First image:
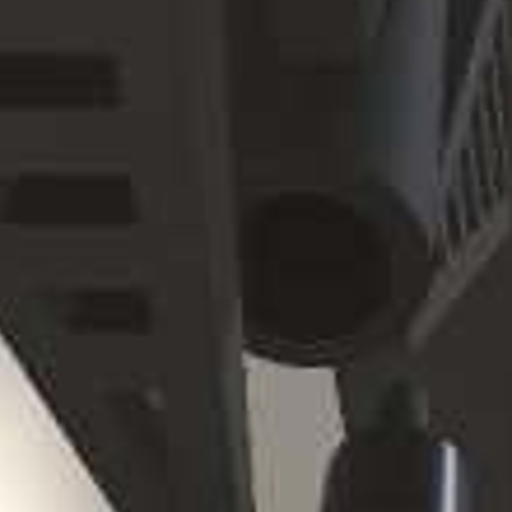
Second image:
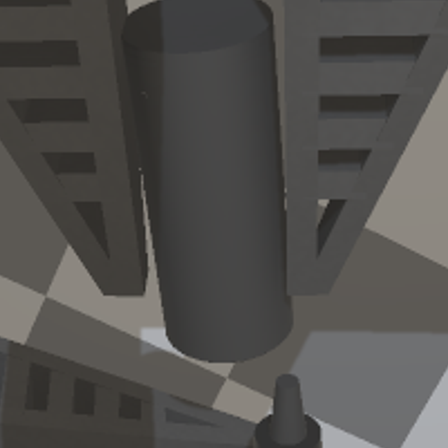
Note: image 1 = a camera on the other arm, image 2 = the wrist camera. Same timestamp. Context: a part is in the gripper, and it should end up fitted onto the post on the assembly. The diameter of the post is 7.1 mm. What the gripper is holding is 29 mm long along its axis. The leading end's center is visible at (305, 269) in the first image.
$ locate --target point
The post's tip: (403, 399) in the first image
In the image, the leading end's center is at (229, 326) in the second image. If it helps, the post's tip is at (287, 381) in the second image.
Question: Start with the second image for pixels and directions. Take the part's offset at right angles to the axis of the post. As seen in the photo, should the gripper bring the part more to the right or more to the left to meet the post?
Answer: It should bring it more to the right.
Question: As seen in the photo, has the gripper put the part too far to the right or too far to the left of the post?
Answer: It has put it too far to the left.
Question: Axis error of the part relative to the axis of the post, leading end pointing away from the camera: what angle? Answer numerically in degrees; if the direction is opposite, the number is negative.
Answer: 0
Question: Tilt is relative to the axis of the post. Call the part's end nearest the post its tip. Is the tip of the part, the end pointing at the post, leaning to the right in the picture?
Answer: Yes
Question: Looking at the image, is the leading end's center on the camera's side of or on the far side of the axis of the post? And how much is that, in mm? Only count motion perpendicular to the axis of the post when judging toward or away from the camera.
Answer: far side, 4.3 mm
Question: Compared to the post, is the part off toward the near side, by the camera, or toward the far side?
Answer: Toward the far side, 4.3 mm.
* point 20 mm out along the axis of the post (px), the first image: (422, 174)
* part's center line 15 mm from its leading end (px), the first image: (324, 90)
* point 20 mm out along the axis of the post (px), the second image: (285, 186)
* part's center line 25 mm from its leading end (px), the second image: (201, 66)
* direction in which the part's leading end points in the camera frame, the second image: [0.08, 0.75, 0.66]
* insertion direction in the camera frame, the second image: [0.03, 0.75, 0.67]
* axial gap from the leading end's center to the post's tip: 3.3 mm
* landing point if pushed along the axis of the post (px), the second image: (231, 354)
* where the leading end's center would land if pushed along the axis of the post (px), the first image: (300, 309)
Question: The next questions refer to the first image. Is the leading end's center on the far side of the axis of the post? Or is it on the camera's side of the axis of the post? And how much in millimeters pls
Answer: camera's side, 4.2 mm
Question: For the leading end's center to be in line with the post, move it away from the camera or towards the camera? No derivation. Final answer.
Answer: away
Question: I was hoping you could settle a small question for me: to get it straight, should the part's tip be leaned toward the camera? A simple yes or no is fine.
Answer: Yes
